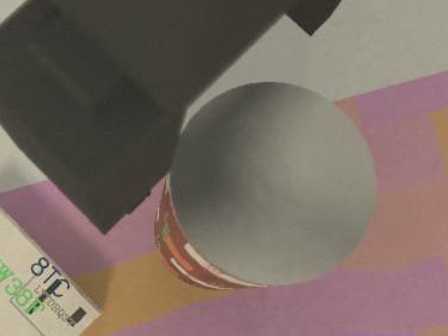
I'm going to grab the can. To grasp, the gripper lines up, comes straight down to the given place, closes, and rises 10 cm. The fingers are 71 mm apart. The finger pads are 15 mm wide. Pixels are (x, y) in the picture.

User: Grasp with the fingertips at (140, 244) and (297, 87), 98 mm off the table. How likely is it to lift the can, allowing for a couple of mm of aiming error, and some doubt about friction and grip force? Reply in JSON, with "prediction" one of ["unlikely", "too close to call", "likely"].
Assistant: {"prediction": "likely"}
